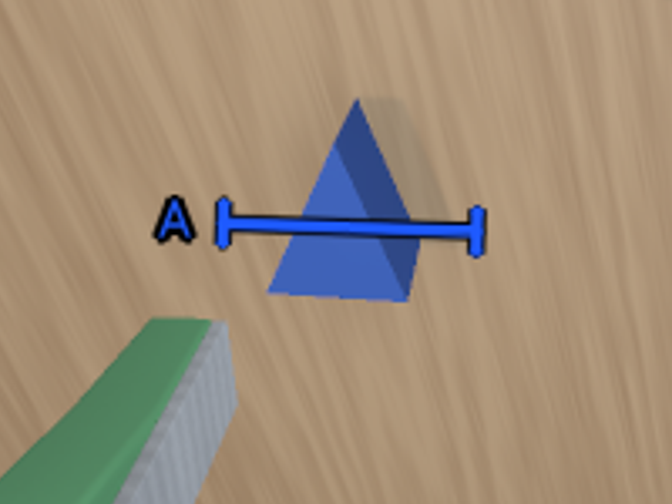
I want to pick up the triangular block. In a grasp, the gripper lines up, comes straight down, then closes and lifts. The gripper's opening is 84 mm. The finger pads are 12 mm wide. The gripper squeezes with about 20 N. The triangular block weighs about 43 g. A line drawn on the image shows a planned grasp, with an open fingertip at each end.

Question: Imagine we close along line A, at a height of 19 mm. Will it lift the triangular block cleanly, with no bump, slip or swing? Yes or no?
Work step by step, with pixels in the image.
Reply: Open fingertips: [223, 223] and [476, 231]
Way in: clear.
The fingers overlap it by 21 mm from their tips.
Width at the pads: 37 mm
Once gripped, the pads press on it about 25° from head-on.
Weight: about 43 g
Center of mass: [347, 219], 4 mm horizontally from the middle of where it's gripped
The pads can hold that.
Answer: Yes
